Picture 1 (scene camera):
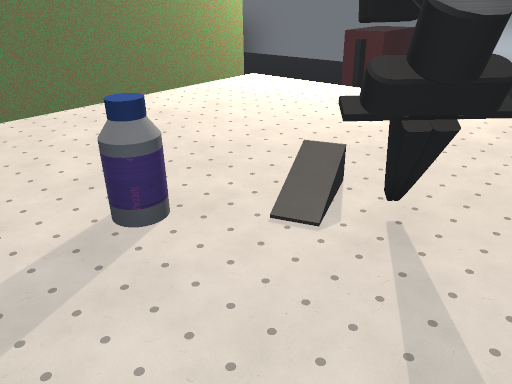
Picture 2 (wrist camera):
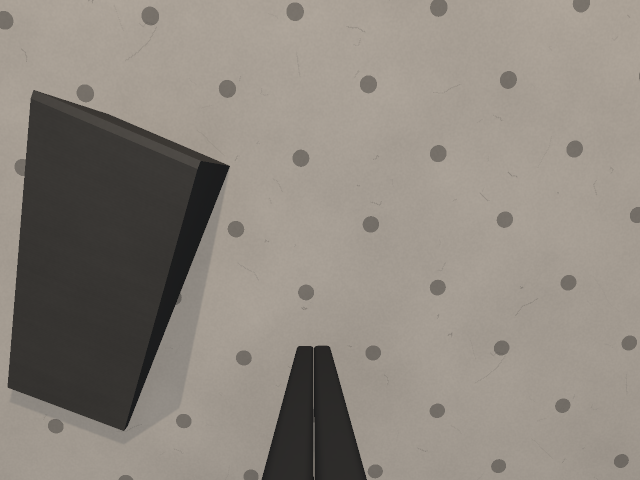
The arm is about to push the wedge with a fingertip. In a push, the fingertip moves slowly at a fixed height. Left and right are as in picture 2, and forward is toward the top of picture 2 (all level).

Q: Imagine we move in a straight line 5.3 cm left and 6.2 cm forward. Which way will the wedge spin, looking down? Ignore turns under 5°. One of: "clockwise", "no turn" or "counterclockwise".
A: counterclockwise
